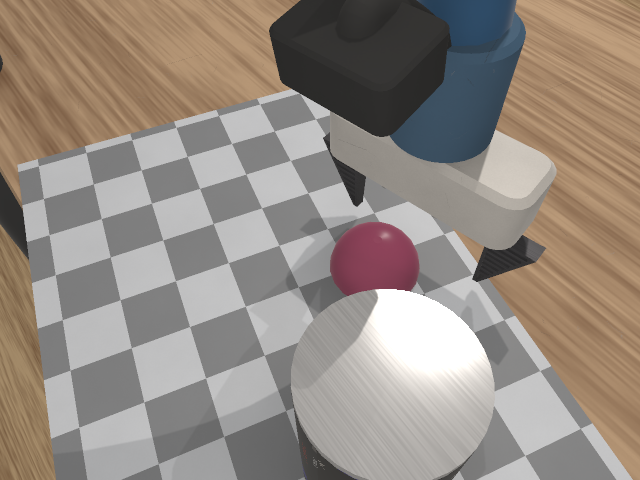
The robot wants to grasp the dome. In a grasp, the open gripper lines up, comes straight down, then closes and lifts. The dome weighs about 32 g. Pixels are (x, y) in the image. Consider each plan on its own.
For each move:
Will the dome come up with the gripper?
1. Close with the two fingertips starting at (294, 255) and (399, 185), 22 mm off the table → No
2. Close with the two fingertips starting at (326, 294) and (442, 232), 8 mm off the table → Yes
